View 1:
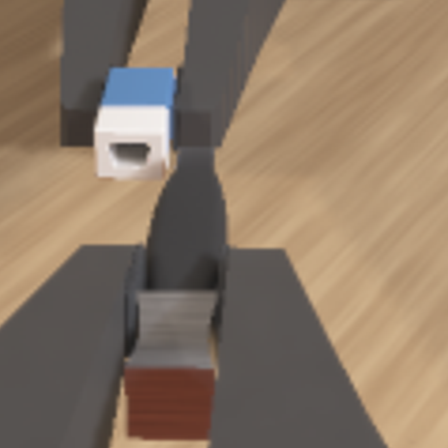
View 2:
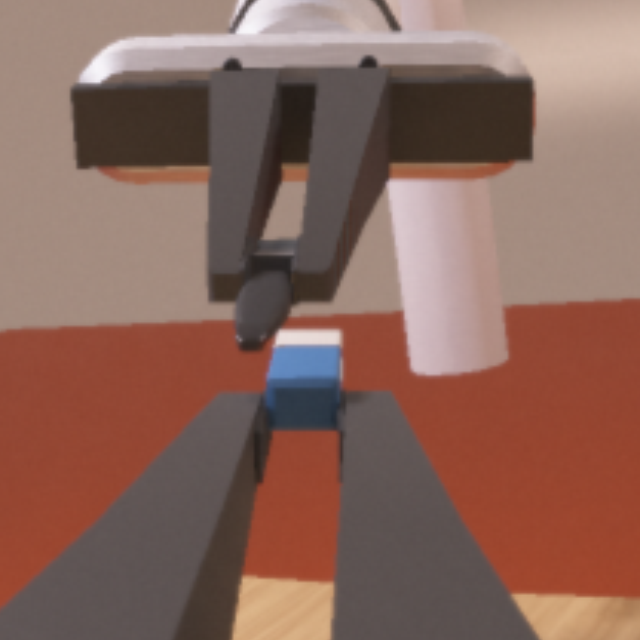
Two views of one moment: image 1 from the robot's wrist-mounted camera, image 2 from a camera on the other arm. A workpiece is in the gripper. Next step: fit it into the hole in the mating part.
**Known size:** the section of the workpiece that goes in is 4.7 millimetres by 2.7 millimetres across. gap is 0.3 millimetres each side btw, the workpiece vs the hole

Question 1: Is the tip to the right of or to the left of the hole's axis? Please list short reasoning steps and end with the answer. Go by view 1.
Tip at (197, 152), hole at (129, 155)
Gap along the axis ≈ 0.9 mm
Pushed straight in, it lands at (197, 149)
Its miss has a component of 66.8 px to the right
Scale that way ≈ 7.89 px/mm
Offset = 66.8 / 7.89 = 8.5 mm
=> right
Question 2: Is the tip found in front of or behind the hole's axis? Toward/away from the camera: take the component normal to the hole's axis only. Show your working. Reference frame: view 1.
View 1: tip at (197, 152), hole at (129, 155)
View 2: tip at (249, 346), hole at (310, 353)
Let g be the gap along the axis, d the offset away from view 1's camera, and s the offset to the right in view 1
s ≈ 8.5 mm
In view 1 it looks -2.1 mm out along the axis: 0.4 g + 0.91 d - 0.05 s = -2.1
In view 2 it looks -0.2 mm out along the axis: 0.28 g - 0.92 d - 0.29 s = -0.2
Solving: g = 0.8 mm, d = -2.2 mm
=> in front
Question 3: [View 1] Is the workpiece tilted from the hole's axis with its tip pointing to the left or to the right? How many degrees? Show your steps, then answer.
Tip at (197, 152)
50 mm back along its center line: (175, 353)
If it were straight, that would be at (178, 354)
The difference has a component of 3.4 px to the left
At about 10.27 px/mm, that's 3.4 / 10.27 = 0.3 mm
Its tail end leans asin(0.3 / 50) = 0° that way
=> 0°
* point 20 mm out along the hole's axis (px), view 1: (116, 224)
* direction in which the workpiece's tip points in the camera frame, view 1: [0.00, -0.36, 0.93]
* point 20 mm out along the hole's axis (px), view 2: (315, 318)
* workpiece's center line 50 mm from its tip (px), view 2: (275, 270)
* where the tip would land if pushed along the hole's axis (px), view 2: (249, 347)
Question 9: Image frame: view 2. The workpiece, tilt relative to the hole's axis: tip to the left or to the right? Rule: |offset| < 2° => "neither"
neither
